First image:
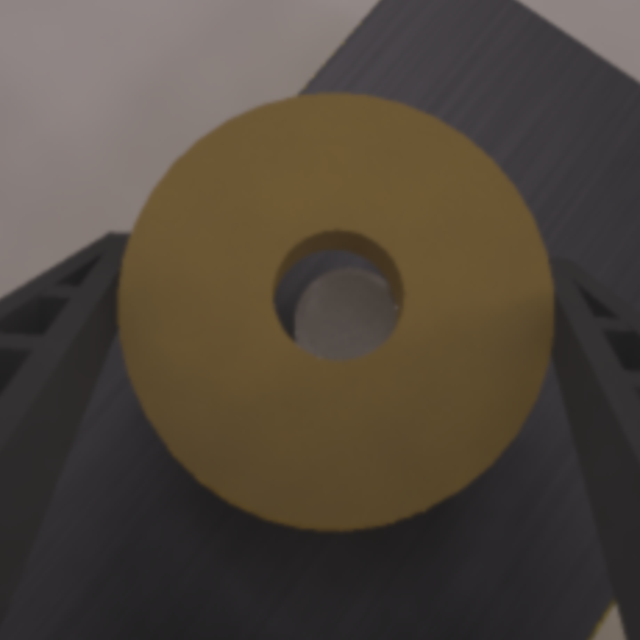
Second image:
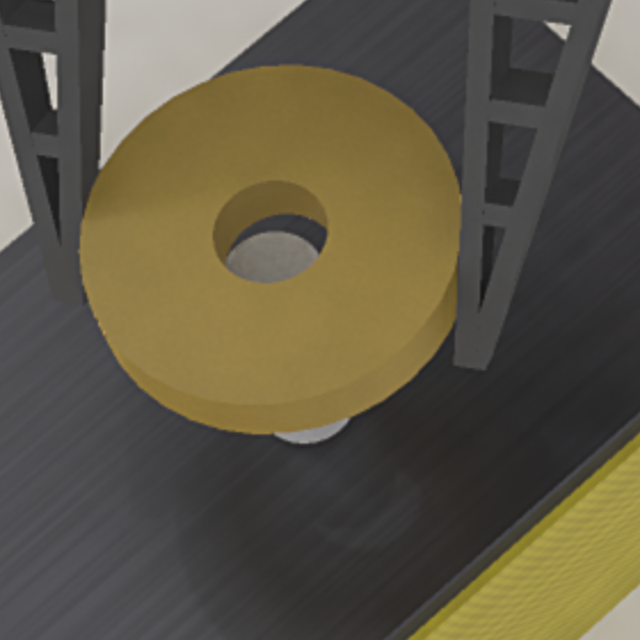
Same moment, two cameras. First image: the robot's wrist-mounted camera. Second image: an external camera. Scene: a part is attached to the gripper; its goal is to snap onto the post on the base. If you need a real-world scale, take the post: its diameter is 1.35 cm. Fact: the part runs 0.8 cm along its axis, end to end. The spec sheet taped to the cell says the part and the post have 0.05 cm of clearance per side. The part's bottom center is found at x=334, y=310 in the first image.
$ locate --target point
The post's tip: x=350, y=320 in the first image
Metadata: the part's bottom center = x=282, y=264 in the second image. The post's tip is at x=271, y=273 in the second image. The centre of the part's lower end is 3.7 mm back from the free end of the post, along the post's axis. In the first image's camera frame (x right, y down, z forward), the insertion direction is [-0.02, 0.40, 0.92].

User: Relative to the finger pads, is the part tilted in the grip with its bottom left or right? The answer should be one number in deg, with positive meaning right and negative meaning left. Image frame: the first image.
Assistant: -3

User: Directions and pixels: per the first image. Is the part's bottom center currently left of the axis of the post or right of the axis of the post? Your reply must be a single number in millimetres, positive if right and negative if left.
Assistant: -2.0

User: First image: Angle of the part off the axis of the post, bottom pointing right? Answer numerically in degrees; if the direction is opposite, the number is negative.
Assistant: -3

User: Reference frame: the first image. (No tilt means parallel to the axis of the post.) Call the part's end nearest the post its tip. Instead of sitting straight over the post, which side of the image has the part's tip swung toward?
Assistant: Left

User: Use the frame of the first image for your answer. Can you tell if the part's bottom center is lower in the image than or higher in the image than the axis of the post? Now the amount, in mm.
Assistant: Higher, 0.3 mm

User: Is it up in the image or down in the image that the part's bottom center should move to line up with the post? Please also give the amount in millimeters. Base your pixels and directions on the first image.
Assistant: Down, 0.3 mm
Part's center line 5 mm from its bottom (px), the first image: x=336, y=300
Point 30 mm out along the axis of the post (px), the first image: x=359, y=253
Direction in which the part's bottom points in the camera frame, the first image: [-0.06, 0.40, 0.92]
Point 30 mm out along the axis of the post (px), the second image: x=237, y=155
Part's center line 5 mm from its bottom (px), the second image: x=275, y=244
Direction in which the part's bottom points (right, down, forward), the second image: [0.08, 0.40, 0.91]
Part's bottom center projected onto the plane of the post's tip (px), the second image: x=286, y=277
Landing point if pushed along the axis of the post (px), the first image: x=334, y=317
